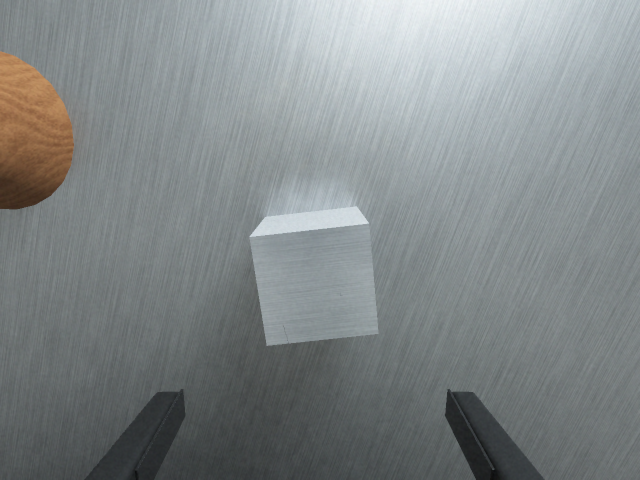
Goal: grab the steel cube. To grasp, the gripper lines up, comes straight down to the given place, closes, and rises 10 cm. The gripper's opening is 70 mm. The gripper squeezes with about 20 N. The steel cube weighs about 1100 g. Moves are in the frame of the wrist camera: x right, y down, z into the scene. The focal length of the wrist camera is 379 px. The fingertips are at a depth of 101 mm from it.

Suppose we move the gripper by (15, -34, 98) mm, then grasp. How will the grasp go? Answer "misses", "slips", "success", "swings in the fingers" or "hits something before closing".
hits something before closing

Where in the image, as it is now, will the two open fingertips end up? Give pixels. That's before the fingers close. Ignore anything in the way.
(280, 258) and (413, 259)

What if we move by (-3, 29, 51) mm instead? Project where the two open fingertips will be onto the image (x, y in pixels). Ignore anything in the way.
(222, 419) and (395, 418)

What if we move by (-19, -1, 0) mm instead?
(114, 399) and (376, 399)
